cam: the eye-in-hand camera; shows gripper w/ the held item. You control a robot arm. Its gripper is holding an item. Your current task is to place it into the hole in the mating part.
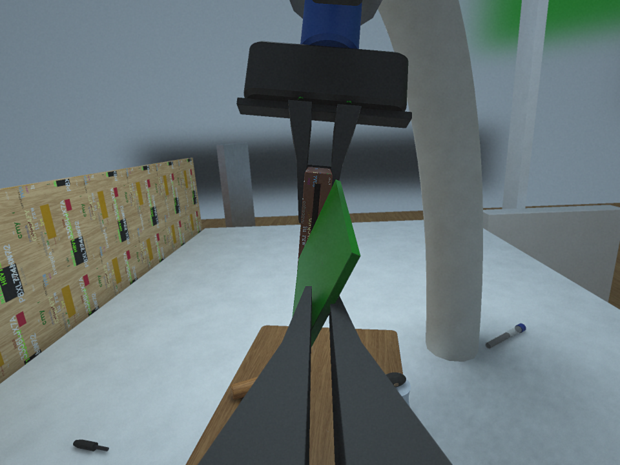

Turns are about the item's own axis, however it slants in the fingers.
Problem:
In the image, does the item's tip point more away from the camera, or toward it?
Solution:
away
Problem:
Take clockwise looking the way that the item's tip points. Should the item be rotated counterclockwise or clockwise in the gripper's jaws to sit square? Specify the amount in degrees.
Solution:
counterclockwise, 24°
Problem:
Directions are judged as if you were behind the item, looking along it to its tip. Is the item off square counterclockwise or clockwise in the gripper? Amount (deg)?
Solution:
clockwise, 24°
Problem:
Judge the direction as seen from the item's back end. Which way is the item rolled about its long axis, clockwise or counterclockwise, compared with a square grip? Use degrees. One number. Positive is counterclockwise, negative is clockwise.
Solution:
-24
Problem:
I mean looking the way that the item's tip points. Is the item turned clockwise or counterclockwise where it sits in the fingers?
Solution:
clockwise
